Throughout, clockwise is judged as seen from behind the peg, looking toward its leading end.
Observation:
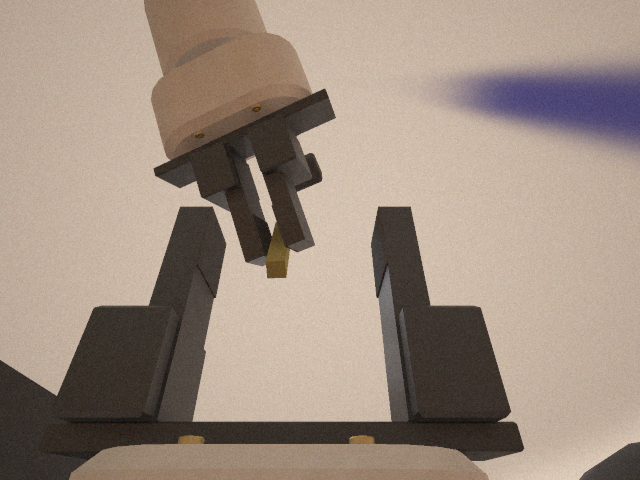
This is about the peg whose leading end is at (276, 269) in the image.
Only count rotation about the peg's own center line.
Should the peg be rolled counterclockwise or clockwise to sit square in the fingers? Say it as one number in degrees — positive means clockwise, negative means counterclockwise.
22

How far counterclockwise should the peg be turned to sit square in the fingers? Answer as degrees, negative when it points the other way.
-22
